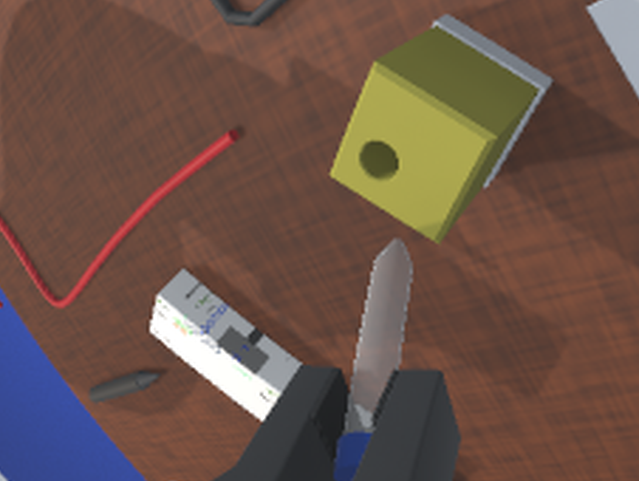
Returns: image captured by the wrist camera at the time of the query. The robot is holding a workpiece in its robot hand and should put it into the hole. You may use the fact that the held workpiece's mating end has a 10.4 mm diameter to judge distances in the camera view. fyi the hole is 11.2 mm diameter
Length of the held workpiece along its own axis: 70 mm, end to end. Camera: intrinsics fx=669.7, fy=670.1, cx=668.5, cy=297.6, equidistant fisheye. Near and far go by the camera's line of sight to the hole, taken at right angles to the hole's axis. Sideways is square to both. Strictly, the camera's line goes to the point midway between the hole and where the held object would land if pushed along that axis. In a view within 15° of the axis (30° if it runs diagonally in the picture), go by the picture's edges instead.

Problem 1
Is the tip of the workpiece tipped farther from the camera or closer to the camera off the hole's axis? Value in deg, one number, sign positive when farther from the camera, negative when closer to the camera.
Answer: +2
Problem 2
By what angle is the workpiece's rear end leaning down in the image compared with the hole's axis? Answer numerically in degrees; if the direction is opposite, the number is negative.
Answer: +20
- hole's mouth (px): (379, 161)
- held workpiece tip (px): (398, 241)
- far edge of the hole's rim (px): (368, 174)
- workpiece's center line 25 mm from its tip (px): (385, 313)
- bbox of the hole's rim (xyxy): [360, 141, 398, 180]
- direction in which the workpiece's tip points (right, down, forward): [-0.14, -0.75, 0.65]
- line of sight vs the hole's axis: 38 degrees
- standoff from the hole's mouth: 3.7 mm
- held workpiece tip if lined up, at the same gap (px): (372, 167)
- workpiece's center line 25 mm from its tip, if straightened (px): (355, 295)
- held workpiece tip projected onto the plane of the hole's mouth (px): (404, 234)
